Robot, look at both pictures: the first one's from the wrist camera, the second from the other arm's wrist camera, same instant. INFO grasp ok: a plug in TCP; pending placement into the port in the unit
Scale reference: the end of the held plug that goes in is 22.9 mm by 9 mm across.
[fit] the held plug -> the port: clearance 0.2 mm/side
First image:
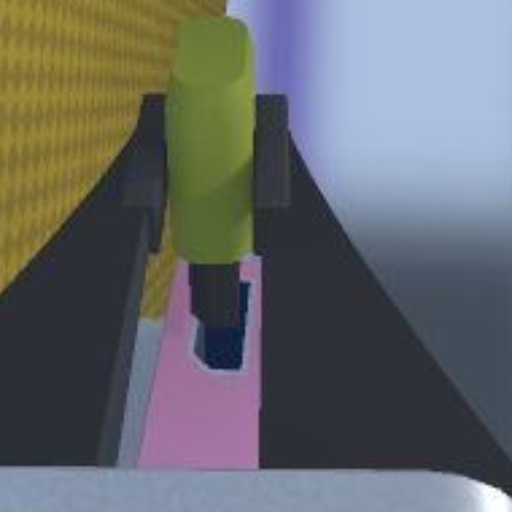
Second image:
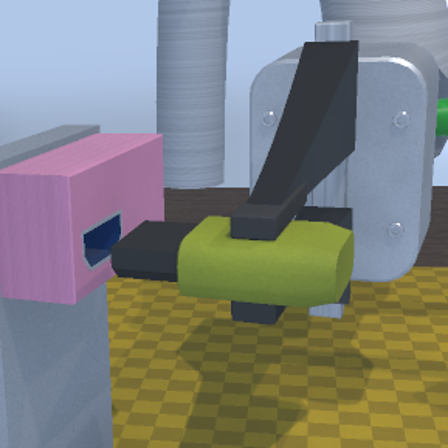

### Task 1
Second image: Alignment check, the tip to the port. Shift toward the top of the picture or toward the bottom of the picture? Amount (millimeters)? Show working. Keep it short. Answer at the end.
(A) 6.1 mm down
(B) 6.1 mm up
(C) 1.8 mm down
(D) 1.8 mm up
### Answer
Tip at (128, 250), port at (103, 241)
Gap along the axis ≈ 8.0 mm
Pushed straight in, it lands at (99, 247)
Its miss has a component of 6.9 px toward the bottom of the picture
Scale that way ≈ 3.88 px/mm
Offset = 6.9 / 3.88 = 1.8 mm
Answer: D

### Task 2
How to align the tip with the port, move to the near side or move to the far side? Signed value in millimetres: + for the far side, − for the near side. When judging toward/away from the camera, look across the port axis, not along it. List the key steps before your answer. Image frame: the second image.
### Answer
The second image: tip at (128, 250), port at (103, 241)
The first image: tip at (216, 283), port at (222, 322)
Let g be the gap along the axis, d the offset away from the second image's camera, and s the offset downward in the second image
s ≈ 1.8 mm
In the second image it looks 6.6 mm out along the axis: 0.92 g + 0.4 d = 6.6
In the first image it looks 7.2 mm out along the axis: 0.69 g - 0.66 d + 0.28 s = 7.2
Solving: g = 8.0 mm, d = -1.8 mm
Answer: +1.8
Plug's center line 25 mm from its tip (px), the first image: (214, 181)
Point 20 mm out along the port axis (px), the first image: (220, 244)
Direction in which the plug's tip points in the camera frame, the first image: [-0.01, 0.87, 0.49]
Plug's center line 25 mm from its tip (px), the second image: (224, 257)
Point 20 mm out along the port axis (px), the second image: (176, 246)
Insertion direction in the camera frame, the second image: [-0.89, -0.09, 0.45]
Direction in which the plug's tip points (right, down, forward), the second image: [-0.89, -0.09, 0.45]
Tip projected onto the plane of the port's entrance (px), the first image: (217, 313)

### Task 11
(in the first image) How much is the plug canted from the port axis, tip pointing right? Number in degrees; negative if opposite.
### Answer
0
